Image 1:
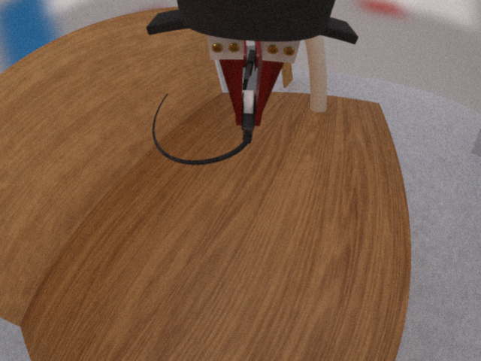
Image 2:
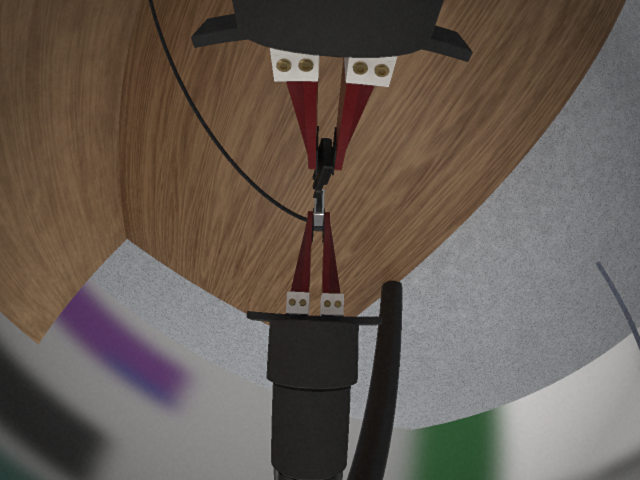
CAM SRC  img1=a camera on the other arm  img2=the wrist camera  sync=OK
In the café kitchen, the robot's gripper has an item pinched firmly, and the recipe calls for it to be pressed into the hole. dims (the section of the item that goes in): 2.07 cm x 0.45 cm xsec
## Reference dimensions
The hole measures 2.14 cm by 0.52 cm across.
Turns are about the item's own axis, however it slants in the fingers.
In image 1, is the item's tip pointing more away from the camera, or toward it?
toward
